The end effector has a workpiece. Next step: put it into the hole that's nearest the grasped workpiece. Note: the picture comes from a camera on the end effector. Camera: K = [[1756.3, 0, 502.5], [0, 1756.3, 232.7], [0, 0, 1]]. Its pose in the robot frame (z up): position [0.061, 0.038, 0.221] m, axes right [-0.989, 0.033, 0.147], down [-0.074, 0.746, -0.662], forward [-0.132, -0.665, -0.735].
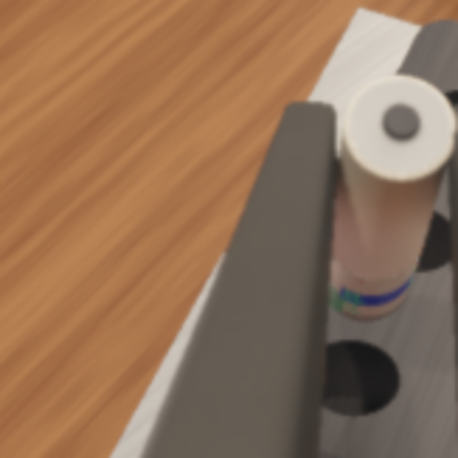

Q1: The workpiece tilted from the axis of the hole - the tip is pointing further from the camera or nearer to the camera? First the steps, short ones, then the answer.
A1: Tip at (364, 279)
30 mm back along its center line: (387, 182)
If it were straight, that would be at (390, 93)
The difference has a component of 74.6 px nearer to the camera
At about 6.94 px/mm, that's 74.6 / 6.94 = 10.7 mm
Its top leans asin(10.7 / 30) = 21° that way, so its tip points further from the camera
=> further

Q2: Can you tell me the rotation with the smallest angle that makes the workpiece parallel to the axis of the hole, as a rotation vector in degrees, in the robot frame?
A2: [21, 0, 0]

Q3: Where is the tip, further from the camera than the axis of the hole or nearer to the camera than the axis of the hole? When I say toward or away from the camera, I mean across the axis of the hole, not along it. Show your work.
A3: Tip at (364, 279), hole at (352, 377)
Gap along the axis ≈ 15.2 mm
Pushed straight in, it lands at (353, 359)
Its miss has a component of 17.8 px further from the camera
Scale that way ≈ 6.54 px/mm
Offset = 17.8 / 6.54 = 2.7 mm
=> further

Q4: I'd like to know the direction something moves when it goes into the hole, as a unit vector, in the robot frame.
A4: [0.00, 0.00, -1.00]

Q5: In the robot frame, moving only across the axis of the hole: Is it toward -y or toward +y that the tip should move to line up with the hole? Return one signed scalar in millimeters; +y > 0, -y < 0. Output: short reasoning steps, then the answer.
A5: Move to the right ≈ 0.2 mm, along [-1.00, 0.09, 0.00]
Move further from the camera ≈ -2.7 mm, along [-0.09, -1.00, 0.00]
y: 0.2 × 0.09 + -2.7 × -1.0 = 2.7 mm
=> +2.7

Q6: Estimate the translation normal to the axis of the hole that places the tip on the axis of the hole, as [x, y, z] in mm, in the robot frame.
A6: [0.1, 2.7, 0.0]
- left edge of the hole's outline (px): (304, 371)
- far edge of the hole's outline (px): (357, 340)
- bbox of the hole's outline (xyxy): [304, 339, 400, 416]
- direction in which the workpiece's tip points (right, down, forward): [-0.15, 0.35, 0.93]
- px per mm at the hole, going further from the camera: 6.6
